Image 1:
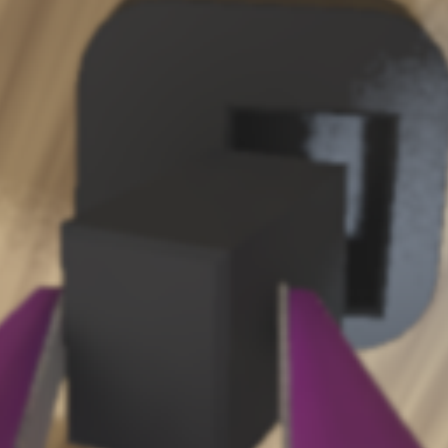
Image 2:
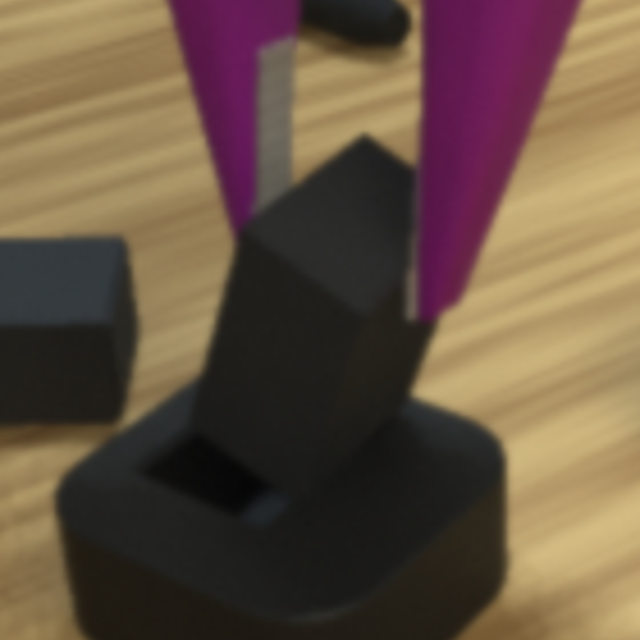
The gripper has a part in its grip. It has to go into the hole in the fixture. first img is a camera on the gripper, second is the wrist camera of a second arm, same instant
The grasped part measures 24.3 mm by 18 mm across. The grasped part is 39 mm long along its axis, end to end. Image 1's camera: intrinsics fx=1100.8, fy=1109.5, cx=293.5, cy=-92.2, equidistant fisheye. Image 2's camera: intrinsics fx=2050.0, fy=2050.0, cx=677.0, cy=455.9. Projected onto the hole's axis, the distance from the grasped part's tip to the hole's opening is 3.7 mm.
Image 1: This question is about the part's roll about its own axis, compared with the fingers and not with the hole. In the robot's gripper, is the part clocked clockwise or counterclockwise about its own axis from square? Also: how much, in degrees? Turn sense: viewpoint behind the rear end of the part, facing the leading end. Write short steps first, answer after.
Across its leading end, its midline runs from (278, 328) to (282, 162)
Square in the fingers, that would run from (280, 328) to (280, 161)
So it's rolled about 1° clockwise
=> Clockwise, 1 deg
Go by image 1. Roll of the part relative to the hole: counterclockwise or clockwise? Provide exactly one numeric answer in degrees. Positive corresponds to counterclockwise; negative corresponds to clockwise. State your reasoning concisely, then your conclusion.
Across its leading end, its midline runs from (278, 328) to (282, 162)
Matched to the hole, that would run from (275, 327) to (285, 162)
So it's rolled about 2° counterclockwise
=> 2
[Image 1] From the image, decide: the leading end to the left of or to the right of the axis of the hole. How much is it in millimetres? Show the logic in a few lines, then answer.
Leading end at (280, 247), hole at (307, 216)
Gap along the axis ≈ 3.7 mm
Pushed straight in, it lands at (279, 236)
Its miss has a component of 29.8 px left
Scale that way ≈ 7.72 px/mm
Offset = 29.8 / 7.72 = 3.9 mm
=> Left, 3.9 mm
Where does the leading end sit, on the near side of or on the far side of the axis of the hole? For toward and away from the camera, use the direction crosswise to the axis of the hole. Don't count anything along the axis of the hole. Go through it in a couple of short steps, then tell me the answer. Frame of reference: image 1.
Image 1: leading end at (280, 247), hole at (307, 216)
Image 2: leading end at (299, 417), hole at (265, 442)
Let g be the gap along the axis, d the offset away from image 1's camera, and s the offset to the right in image 1
s ≈ -3.9 mm
In image 1 it looks 3.5 mm out along the axis: 0.34 g + 0.94 d + 0.04 s = 3.5
In image 2 it looks 2.9 mm out along the axis: 0.81 g + 0.49 d + 0.34 s = 2.9
Solving: g = 3.7 mm, d = 2.6 mm
=> Far side
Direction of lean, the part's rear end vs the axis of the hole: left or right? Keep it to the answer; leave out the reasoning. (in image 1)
Left
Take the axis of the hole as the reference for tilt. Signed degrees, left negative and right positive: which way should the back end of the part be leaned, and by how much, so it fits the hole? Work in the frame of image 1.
+21°
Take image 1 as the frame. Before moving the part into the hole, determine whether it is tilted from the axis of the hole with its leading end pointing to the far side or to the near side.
Far side
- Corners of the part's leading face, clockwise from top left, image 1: (223, 155), (343, 168), (337, 337), (221, 318)
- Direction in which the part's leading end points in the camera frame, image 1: [0.34, 0.00, 0.94]
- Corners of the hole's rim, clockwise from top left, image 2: (137, 468), (270, 370), (388, 418), (261, 521)
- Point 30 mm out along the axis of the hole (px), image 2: (246, 247)
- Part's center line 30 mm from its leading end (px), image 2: (349, 264)
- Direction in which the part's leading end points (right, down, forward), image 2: [-0.34, 0.60, 0.73]
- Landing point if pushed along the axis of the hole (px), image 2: (301, 439)
